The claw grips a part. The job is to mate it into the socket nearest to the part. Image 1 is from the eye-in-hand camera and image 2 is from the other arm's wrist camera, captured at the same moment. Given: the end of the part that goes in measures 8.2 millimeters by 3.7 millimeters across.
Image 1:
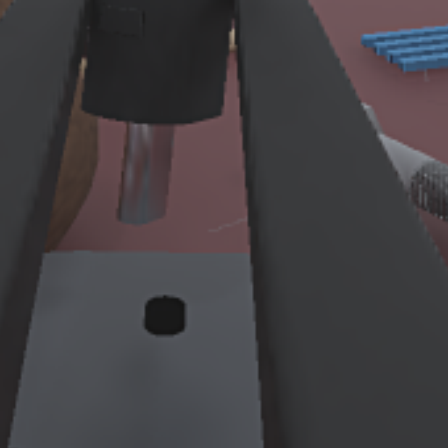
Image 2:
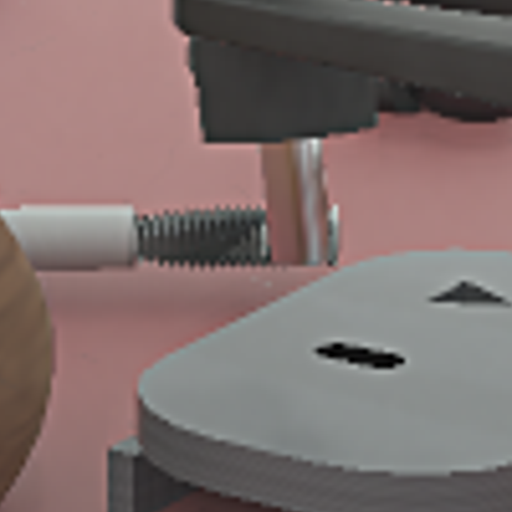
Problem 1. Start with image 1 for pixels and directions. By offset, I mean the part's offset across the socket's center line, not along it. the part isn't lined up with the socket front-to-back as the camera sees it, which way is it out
back, away from the camera

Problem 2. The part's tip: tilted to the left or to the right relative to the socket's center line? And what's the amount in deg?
left, 5.3 deg

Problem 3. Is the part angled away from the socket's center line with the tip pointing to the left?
yes

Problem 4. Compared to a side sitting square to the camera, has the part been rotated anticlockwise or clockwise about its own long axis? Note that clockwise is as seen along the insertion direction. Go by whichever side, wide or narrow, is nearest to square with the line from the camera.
clockwise

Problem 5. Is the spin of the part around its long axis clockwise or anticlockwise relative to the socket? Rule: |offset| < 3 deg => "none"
clockwise

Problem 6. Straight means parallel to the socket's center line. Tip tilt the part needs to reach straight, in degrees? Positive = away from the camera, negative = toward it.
+11.5°

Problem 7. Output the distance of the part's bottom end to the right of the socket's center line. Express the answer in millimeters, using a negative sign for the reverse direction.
-2.9

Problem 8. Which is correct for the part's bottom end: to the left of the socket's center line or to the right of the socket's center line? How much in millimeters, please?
left, 2.9 mm

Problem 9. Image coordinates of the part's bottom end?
[141, 217]

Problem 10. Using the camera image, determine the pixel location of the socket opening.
[165, 315]

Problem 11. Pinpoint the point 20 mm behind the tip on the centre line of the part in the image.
[159, 49]

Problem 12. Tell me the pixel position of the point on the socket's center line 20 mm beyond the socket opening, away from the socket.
[167, 154]

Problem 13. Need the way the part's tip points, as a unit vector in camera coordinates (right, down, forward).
[-0.11, 0.99, 0.01]

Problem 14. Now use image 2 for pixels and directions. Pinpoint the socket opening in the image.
[360, 355]

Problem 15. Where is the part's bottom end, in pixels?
[302, 261]

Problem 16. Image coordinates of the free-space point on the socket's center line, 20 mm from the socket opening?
[366, 162]

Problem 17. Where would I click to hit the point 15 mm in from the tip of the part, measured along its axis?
[286, 111]

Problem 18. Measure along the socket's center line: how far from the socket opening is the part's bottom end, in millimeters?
9.8 mm

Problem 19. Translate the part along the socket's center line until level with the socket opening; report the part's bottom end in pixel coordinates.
[300, 354]

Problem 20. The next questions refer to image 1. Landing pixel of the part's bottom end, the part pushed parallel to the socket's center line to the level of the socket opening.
[140, 293]

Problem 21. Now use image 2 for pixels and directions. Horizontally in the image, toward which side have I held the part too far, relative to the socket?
The left.

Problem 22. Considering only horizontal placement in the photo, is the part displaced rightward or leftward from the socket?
It's displaced leftward.
